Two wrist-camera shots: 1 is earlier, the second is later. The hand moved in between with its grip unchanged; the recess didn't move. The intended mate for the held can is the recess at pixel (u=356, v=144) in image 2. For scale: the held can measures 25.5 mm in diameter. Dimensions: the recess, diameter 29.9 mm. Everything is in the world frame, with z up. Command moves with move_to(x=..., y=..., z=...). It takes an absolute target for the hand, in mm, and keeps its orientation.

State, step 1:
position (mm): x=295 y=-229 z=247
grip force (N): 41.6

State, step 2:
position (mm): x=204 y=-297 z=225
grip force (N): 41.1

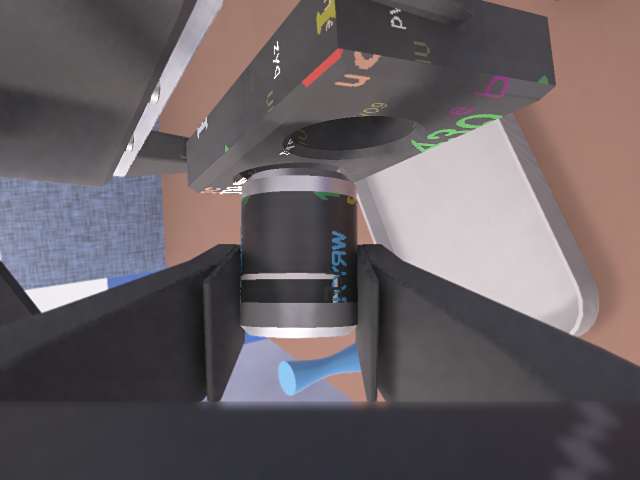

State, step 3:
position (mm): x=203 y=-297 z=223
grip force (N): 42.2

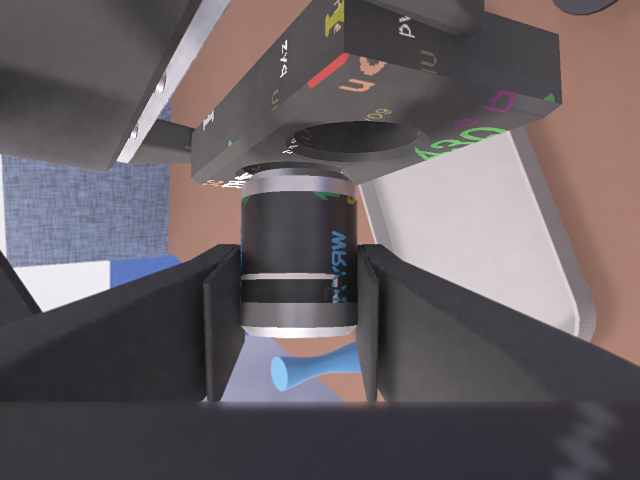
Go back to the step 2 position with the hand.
move_to(x=204, y=-297, z=225)

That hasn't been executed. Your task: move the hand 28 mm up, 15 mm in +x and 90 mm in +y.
move_to(x=218, y=-207, z=251)
